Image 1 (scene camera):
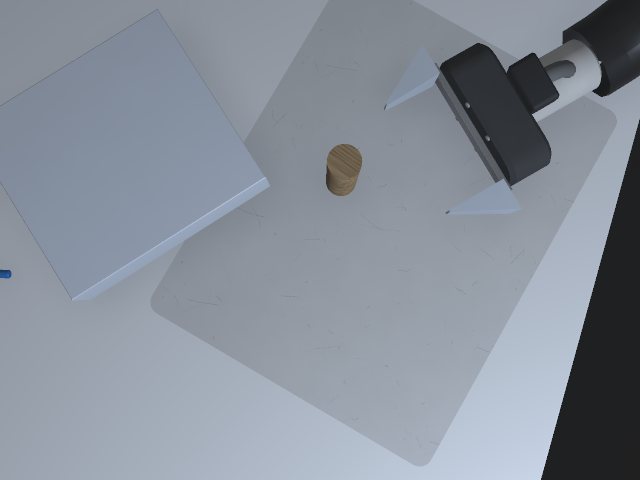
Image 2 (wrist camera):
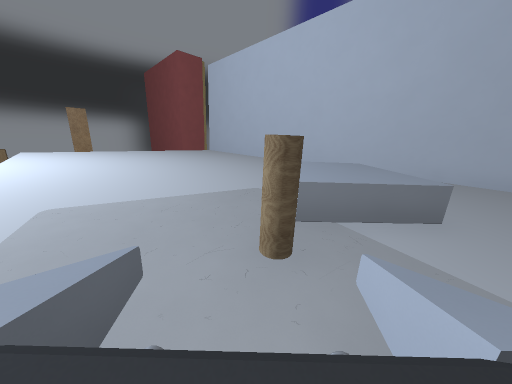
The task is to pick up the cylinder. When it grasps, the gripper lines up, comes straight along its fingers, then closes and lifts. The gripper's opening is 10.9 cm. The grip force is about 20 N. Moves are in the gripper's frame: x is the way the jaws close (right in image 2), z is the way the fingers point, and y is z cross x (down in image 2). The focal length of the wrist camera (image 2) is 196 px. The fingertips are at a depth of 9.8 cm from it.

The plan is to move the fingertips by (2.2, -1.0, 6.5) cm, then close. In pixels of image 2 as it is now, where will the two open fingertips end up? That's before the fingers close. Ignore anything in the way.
(212, 202) and (347, 207)

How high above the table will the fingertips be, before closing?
4.1 cm

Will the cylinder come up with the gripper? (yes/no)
yes
